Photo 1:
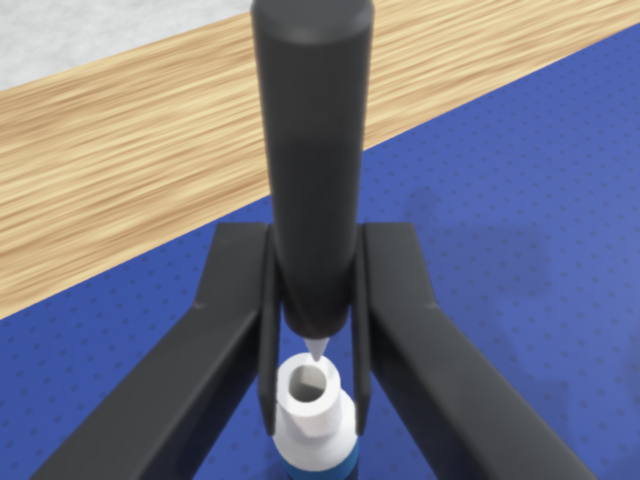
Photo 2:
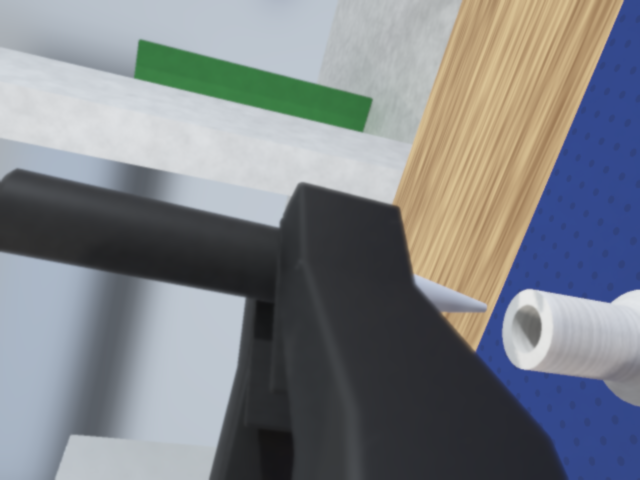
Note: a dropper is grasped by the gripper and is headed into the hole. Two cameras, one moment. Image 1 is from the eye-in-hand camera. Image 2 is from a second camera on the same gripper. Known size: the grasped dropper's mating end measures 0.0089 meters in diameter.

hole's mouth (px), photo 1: (306, 383)
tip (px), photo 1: (316, 358)
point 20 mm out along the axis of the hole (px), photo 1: (299, 347)
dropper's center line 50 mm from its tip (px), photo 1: (315, 223)
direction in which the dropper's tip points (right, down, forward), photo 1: [0.00, 0.61, 0.79]
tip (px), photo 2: (484, 308)
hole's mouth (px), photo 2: (525, 328)
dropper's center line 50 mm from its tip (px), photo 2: (238, 257)
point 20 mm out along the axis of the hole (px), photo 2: (438, 315)
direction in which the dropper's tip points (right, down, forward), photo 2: [0.94, 0.21, 0.28]
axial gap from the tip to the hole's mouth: 11 mm
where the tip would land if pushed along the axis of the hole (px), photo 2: (533, 316)
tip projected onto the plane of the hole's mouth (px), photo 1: (319, 378)
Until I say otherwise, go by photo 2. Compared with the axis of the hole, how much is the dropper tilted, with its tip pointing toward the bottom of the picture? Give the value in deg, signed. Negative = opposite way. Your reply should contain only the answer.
2
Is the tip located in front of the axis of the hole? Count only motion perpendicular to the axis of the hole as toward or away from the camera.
yes
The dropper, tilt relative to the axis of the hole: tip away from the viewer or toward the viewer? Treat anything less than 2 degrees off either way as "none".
away
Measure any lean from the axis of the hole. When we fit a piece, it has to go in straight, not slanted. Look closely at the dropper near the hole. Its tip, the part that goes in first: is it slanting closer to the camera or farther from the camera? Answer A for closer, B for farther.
B
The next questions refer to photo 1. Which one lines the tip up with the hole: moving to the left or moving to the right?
left
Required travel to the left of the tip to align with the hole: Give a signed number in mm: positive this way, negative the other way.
3
